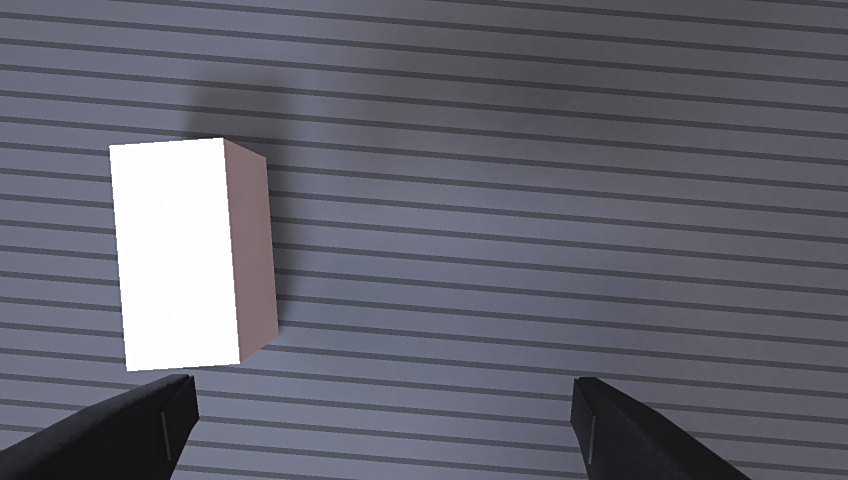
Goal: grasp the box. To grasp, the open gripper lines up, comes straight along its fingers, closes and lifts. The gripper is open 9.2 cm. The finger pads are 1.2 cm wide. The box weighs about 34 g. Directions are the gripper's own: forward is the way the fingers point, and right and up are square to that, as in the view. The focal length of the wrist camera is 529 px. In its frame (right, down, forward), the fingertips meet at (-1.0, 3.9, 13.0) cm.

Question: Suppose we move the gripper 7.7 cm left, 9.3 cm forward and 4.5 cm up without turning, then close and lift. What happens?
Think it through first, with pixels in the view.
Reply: Open fingertips: (87, 162) and (322, 163)
Their height above the table: 1.7 cm
Way in: clear.
The fingers overlap it by 3.3 cm from their tips.
Width at the pads: 3.8 cm
Once gripped, the pads press on it head-on.
Weight: about 34 g
Center of mass: (204, 252)
The pads can hold that.
Answer: It's held firmly, and lifts cleanly.

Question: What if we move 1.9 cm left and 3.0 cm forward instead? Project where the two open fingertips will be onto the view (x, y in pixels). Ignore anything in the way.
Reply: (173, 341) and (480, 343)

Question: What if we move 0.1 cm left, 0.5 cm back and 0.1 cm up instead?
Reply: (180, 405) and (572, 408)
